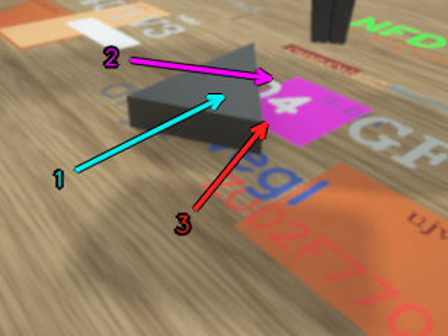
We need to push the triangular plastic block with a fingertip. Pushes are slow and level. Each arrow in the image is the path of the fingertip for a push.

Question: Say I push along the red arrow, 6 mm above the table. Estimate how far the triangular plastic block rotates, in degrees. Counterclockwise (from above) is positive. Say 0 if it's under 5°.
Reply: 20
